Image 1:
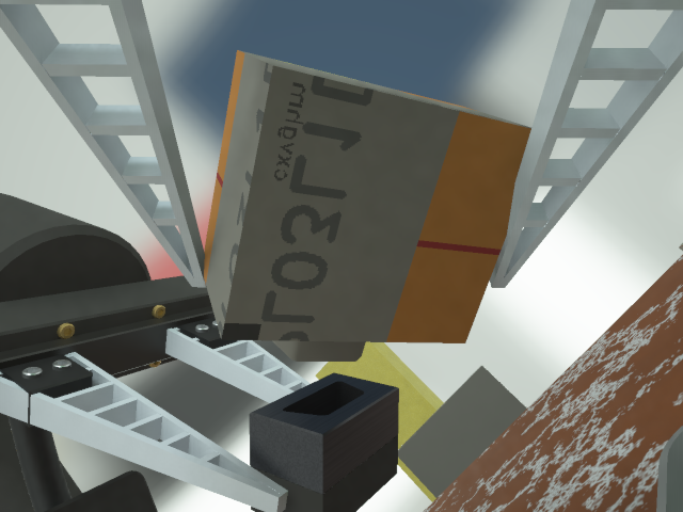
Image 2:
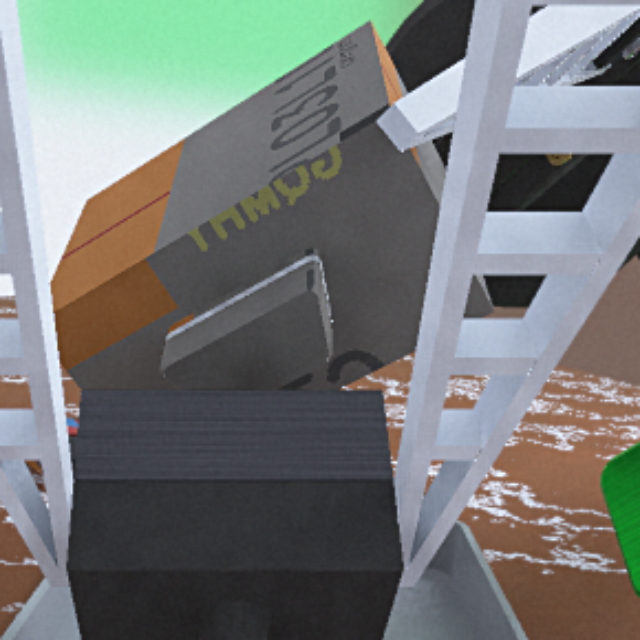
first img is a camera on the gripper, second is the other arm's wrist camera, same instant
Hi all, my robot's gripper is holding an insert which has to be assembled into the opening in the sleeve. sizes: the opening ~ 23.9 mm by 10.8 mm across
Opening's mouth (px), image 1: (328, 398)
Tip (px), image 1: (320, 349)
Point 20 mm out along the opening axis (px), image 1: (329, 318)
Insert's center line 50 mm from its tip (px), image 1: (375, 142)
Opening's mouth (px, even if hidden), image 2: (230, 444)
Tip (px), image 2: (254, 360)
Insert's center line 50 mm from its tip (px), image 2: (265, 215)
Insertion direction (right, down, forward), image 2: [0.00, 0.84, -0.55]
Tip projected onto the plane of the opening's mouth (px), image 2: (257, 443)
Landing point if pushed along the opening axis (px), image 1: (320, 402)
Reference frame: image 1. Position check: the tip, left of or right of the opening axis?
Left
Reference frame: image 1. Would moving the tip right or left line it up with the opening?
Right
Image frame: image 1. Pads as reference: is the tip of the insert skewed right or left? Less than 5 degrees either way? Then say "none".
Left
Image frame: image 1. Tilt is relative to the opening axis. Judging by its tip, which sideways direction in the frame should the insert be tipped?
Right
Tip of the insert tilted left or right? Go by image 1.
Left
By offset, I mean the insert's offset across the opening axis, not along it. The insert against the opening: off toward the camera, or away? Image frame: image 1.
toward the camera
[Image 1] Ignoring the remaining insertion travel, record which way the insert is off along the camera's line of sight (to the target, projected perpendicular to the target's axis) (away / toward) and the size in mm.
Toward, 2.5 mm
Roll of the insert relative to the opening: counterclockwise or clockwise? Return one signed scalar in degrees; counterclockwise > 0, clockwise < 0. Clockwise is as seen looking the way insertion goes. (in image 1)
-33
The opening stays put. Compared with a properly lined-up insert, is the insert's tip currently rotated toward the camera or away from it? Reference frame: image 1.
The tip is rotated 15° away from the camera.
